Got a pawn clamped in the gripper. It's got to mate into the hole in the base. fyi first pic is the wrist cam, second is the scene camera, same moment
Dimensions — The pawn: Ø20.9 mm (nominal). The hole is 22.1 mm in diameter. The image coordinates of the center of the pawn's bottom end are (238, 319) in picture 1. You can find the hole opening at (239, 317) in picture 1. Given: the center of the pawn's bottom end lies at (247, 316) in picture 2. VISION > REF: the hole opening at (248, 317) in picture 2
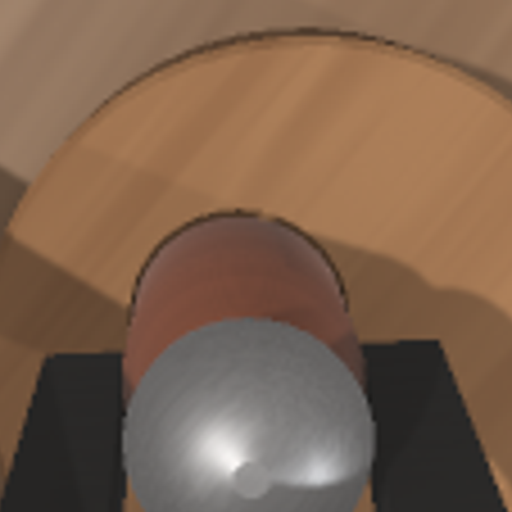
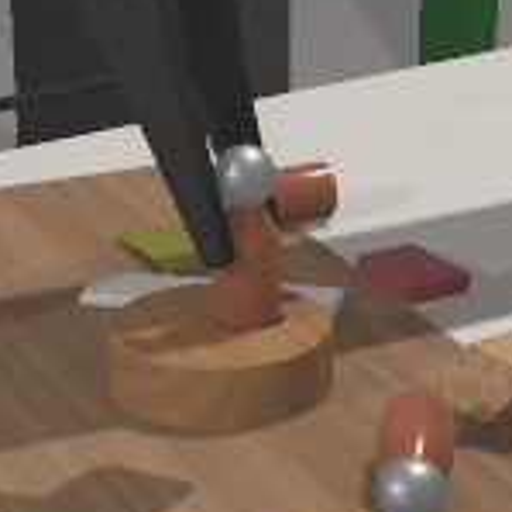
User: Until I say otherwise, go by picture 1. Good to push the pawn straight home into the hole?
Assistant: Yes. It's lined up and straight, so slide it straight in.
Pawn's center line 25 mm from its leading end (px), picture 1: (243, 380)
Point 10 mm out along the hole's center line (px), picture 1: (239, 340)
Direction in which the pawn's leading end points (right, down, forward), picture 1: [-0.06, -0.09, 0.99]
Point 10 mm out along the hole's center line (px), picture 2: (247, 285)
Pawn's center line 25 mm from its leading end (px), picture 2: (246, 238)
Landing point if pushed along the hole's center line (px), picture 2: (247, 316)
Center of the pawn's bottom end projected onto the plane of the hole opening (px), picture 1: (238, 318)
